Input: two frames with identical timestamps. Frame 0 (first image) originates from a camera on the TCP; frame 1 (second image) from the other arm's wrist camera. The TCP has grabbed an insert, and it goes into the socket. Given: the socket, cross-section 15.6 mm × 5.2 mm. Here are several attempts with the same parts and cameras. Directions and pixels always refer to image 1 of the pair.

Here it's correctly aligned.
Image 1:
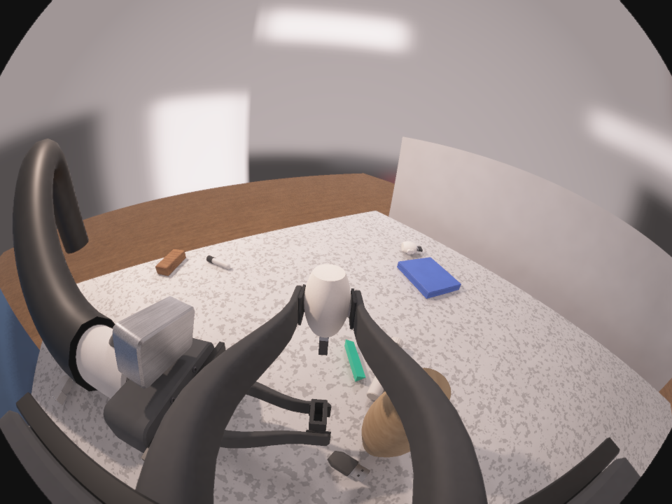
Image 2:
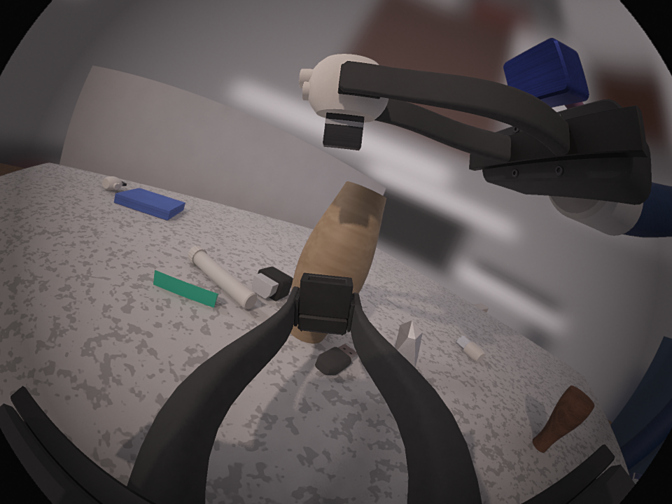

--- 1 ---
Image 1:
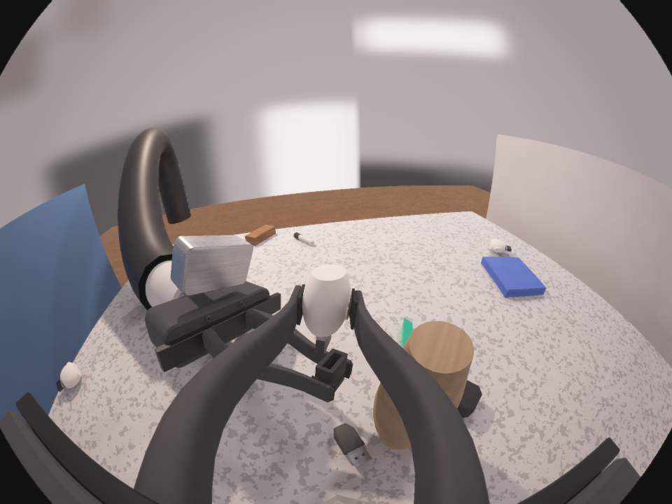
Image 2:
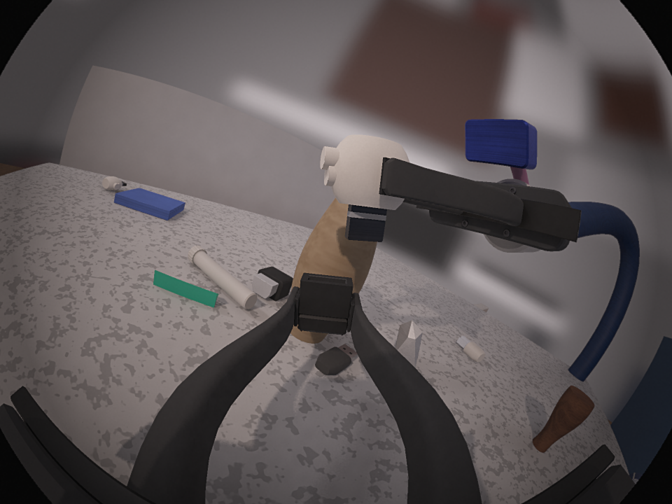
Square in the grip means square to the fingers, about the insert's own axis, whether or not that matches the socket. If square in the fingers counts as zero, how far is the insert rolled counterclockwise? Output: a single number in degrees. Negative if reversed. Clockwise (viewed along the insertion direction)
-13

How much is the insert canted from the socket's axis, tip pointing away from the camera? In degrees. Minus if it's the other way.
0

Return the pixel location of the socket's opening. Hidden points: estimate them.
(332, 360)

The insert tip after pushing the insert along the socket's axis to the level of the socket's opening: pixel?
(321, 372)

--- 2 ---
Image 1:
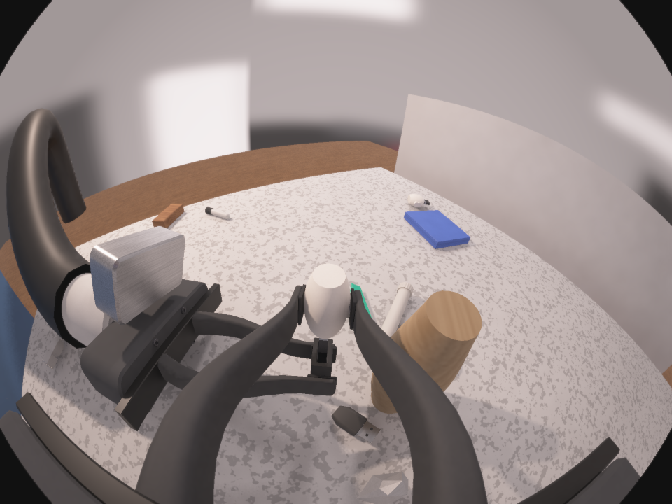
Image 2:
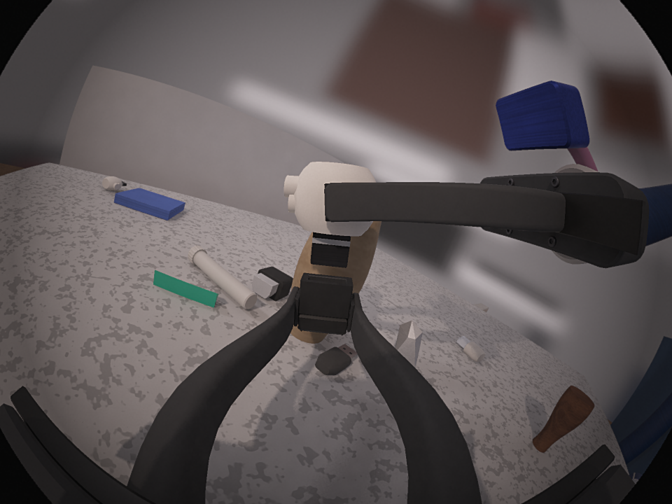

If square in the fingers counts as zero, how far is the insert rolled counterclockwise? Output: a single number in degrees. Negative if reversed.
0

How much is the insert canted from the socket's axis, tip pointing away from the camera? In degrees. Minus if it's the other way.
0

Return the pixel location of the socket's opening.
(322, 351)

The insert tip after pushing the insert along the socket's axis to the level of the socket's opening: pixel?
(322, 351)

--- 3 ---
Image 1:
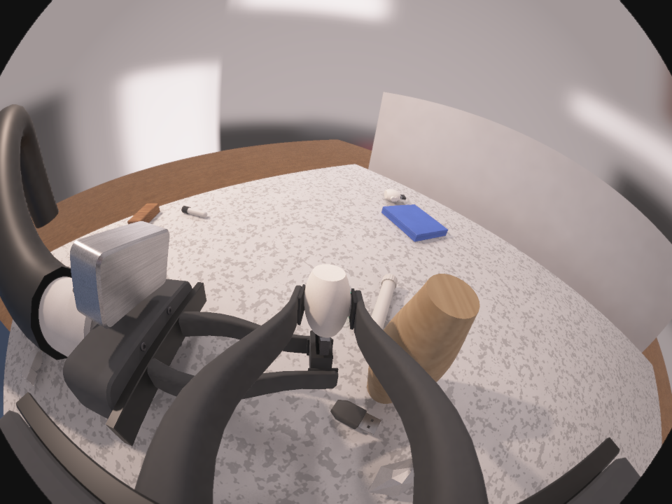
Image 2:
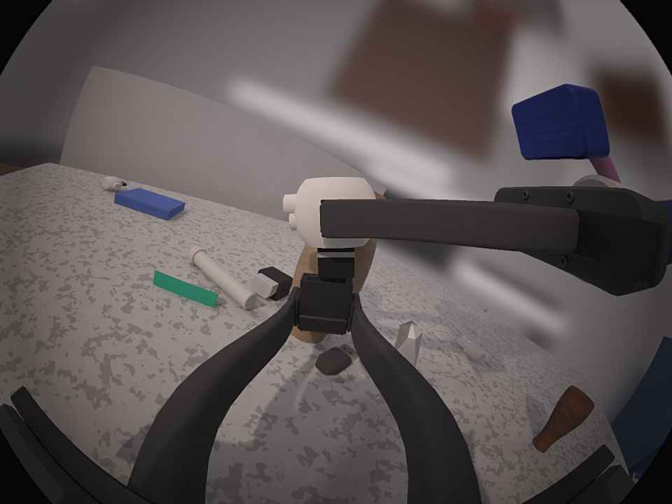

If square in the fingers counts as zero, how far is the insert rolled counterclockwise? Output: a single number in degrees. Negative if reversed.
5

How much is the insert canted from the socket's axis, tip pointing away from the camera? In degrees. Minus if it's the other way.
-7

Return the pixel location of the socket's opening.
(321, 343)

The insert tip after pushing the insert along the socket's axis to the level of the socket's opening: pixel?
(323, 348)

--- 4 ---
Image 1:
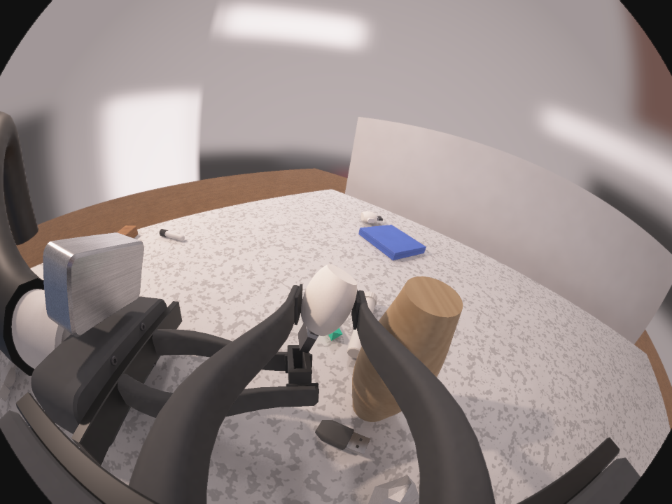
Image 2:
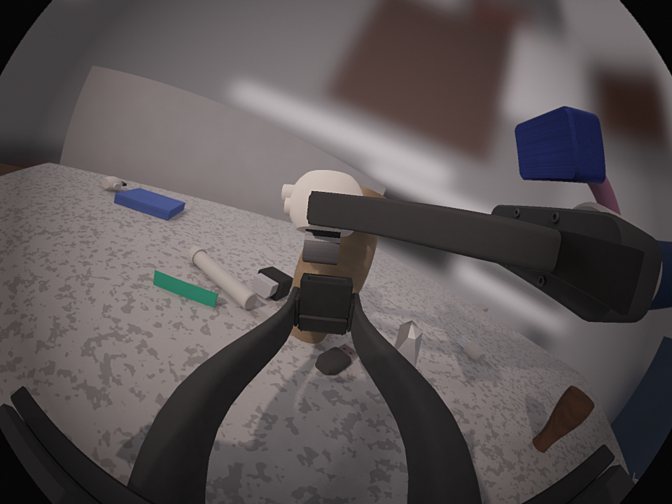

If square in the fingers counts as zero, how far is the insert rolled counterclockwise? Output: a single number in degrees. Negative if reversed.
13

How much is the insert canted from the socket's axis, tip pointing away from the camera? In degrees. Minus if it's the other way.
-3

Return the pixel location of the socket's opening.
(298, 357)

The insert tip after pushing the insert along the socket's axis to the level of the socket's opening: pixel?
(302, 352)
